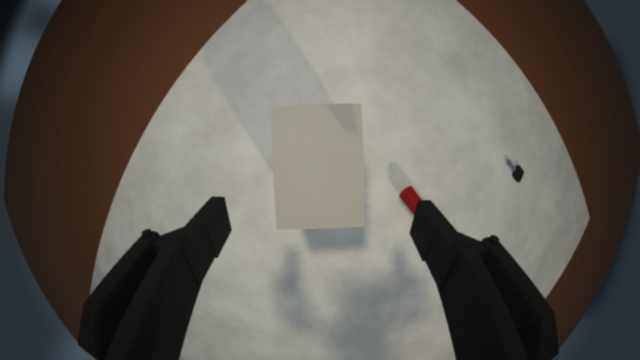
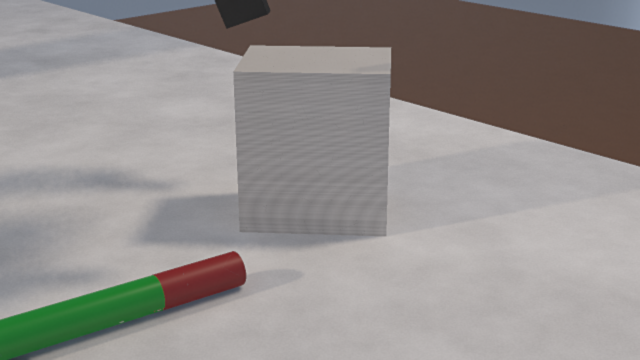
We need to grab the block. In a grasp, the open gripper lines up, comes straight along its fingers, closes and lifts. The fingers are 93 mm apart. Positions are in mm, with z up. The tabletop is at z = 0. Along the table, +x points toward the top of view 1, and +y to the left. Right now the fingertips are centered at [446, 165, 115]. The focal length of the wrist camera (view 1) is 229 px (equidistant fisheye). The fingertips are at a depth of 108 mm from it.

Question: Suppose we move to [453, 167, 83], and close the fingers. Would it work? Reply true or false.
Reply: true

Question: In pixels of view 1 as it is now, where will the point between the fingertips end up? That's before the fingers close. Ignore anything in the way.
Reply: [317, 191]

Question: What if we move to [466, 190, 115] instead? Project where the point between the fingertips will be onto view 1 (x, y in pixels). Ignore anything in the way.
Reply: [268, 175]

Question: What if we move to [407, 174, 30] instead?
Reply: [310, 235]

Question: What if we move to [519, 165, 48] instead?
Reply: [321, 99]

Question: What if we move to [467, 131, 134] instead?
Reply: [406, 176]

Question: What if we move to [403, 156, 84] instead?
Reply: [334, 267]

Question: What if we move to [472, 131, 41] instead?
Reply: [363, 161]

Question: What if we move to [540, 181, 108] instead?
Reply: [291, 37]
